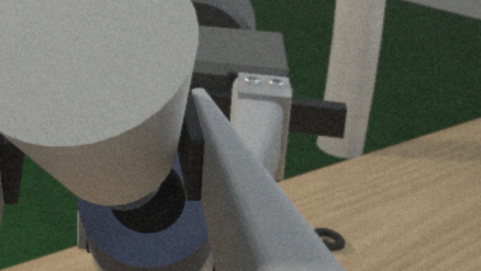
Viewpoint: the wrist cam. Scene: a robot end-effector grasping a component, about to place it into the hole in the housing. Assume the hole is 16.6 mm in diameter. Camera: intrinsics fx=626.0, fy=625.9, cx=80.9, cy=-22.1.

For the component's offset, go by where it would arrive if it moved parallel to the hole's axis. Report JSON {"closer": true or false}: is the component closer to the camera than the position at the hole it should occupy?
{"closer": false}
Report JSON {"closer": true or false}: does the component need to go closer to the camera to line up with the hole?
{"closer": true}
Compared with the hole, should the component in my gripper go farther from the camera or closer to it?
It should go closer to the camera.
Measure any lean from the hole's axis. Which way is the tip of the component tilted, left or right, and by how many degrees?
Right, 5 degrees
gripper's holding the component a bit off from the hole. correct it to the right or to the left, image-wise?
to the right
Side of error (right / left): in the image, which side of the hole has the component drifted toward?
Left
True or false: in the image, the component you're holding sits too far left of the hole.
True
